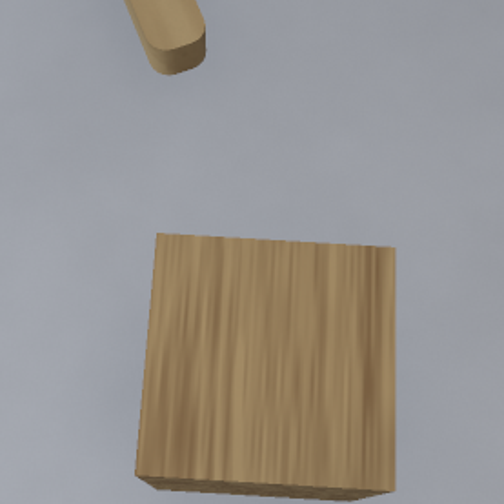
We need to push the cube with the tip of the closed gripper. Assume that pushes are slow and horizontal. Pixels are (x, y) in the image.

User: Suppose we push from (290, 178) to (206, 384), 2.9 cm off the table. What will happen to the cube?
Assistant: It slides, and turns counterclockwise by about 25° (seen from above).
